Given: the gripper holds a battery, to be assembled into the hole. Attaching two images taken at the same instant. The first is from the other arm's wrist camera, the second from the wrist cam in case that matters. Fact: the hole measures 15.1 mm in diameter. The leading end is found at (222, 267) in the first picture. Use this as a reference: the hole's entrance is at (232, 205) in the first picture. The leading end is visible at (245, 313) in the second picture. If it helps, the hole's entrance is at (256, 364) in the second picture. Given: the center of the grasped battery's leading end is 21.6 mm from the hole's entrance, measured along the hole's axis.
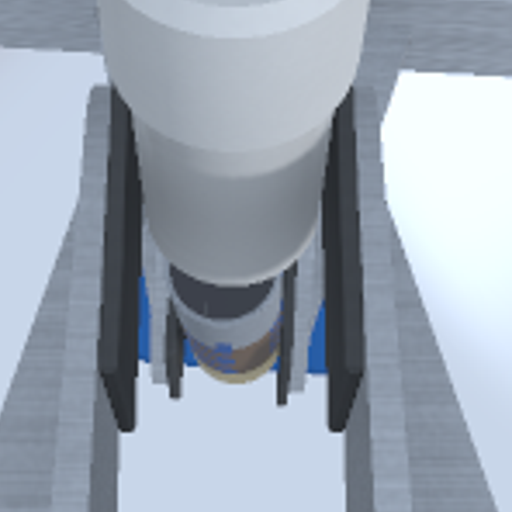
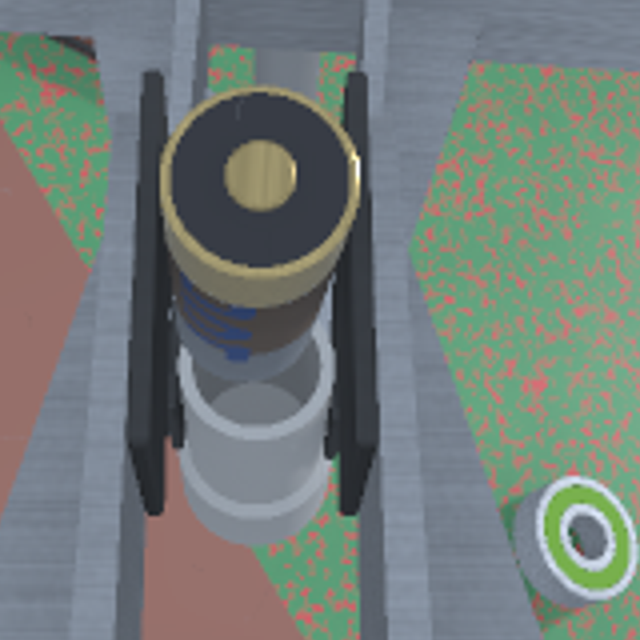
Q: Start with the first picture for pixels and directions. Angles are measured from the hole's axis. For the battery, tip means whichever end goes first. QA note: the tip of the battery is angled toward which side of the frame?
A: Left

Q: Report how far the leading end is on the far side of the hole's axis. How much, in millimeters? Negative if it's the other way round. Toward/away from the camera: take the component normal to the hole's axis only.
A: +2.1

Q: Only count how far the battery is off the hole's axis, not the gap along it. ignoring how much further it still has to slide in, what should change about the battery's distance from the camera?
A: make it closer

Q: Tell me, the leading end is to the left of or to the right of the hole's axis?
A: Left

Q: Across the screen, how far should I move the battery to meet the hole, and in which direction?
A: 1.1 mm to the right

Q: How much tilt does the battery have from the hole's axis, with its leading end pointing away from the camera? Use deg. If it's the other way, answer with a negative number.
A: -10
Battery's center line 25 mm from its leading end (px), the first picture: (230, 308)
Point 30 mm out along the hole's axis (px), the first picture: (232, 308)
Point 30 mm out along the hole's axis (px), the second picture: (258, 264)
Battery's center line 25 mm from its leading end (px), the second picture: (251, 258)
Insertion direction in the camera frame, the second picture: [0.00, 0.43, 0.90]
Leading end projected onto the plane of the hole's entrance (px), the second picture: (245, 380)
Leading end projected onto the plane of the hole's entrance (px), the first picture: (221, 187)

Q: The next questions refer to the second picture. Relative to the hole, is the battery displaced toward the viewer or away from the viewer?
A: Toward the viewer
